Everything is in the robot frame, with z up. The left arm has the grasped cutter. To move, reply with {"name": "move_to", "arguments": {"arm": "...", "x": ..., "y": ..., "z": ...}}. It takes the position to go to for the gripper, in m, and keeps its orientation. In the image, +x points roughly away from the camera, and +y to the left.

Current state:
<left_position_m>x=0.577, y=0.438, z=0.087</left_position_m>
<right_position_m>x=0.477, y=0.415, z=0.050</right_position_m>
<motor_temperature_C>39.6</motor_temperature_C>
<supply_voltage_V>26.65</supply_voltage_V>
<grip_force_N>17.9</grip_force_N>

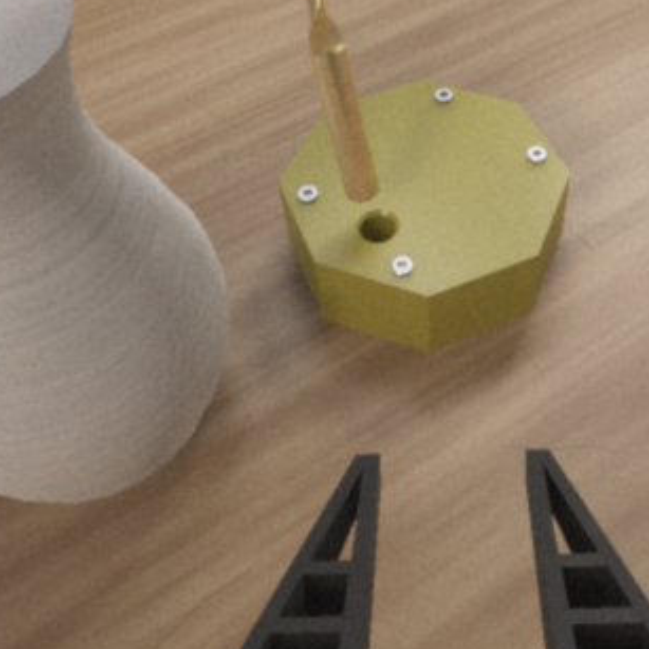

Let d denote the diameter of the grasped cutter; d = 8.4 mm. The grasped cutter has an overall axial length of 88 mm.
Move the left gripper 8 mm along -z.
{"name": "move_to", "arguments": {"arm": "left", "x": 0.577, "y": 0.438, "z": 0.079}}
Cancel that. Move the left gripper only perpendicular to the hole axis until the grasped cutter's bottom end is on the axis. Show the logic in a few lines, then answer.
Now at x=0.577, y=0.438, z=0.087
Move by x=-0.003, y=-0.003, z=0.000
x: 0.577 - 0.003 = 0.574
y: 0.438 - 0.003 = 0.435
z: 0.087 + 0.000 = 0.087
Answer: {"name": "move_to", "arguments": {"arm": "left", "x": 0.574, "y": 0.435, "z": 0.087}}
